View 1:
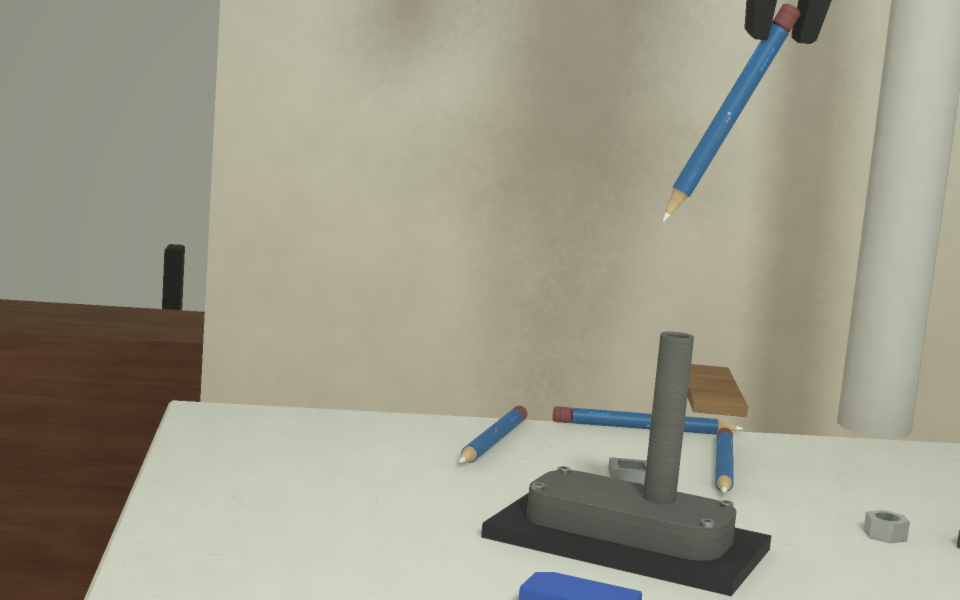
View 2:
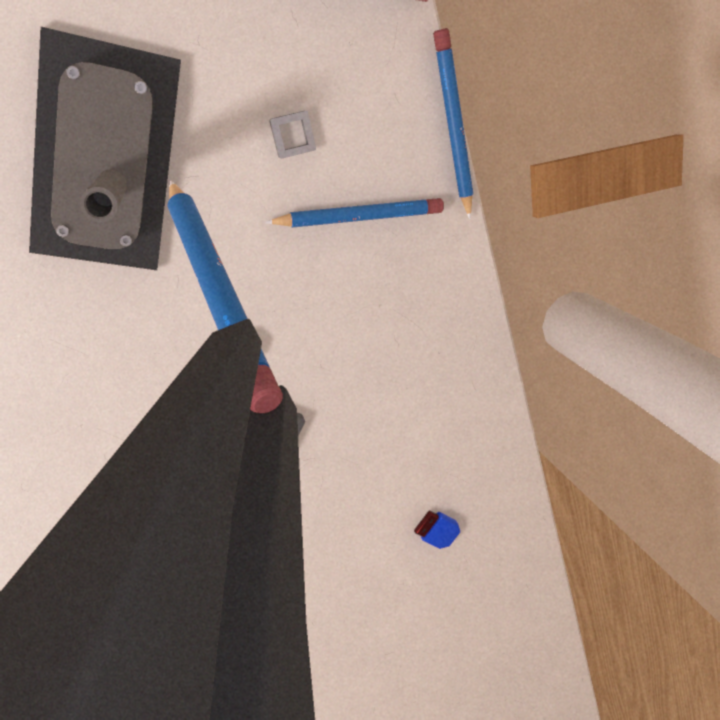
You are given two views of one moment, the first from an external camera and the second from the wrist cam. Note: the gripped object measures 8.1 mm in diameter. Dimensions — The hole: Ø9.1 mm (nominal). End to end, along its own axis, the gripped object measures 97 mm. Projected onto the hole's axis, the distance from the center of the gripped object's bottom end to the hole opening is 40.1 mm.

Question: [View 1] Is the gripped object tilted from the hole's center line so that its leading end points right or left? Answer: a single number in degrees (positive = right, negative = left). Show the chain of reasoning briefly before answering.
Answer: Leading end at (663, 220)
50 mm back along its center line: (729, 112)
If it were straight, that would be at (677, 94)
The difference has a component of 54.3 px right
At about 2.57 px/mm, that's 54.3 / 2.57 = 21.1 mm
Its rear end leans asin(21.1 / 50) = 25° that way, so its leading end points left
=> -25

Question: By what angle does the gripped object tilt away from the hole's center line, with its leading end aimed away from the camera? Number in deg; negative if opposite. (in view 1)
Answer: -9

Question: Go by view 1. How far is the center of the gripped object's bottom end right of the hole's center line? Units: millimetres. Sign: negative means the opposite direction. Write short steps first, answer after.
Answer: Leading end at (663, 220), hole at (677, 335)
Gap along the axis ≈ 40.1 mm
Pushed straight in, it lands at (653, 319)
Its miss has a component of 25.8 px left
Scale that way ≈ 2.56 px/mm
Offset = 25.8 / 2.56 = 10.1 mm
=> -10.1

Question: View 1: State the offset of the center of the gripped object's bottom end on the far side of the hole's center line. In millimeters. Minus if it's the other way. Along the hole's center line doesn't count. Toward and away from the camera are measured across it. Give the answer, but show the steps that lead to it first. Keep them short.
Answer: Leading end at (663, 220), hole at (677, 335)
Gap along the axis ≈ 40.1 mm
Pushed straight in, it lands at (653, 319)
Its miss has a component of 13.1 px away from the camera
Scale that way ≈ 0.48 px/mm
Offset = 13.1 / 0.48 = 27.3 mm
=> 27.3

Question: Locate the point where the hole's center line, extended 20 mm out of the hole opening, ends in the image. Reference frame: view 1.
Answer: (682, 284)

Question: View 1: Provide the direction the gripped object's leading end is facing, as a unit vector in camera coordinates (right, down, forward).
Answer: [-0.51, 0.86, 0.08]

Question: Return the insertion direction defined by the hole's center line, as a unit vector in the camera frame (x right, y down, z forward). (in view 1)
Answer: [-0.08, 0.98, 0.18]

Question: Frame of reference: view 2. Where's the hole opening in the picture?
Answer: (99, 204)

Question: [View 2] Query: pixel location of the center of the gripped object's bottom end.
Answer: (171, 181)

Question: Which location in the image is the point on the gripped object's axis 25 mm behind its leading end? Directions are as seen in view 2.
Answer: (190, 225)

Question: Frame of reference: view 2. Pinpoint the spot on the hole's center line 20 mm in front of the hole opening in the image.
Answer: (93, 213)

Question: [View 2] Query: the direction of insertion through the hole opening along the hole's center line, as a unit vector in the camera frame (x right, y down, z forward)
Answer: [-0.26, -0.36, 0.90]

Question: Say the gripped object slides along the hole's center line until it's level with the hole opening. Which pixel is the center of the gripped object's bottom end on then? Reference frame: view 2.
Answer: (170, 169)
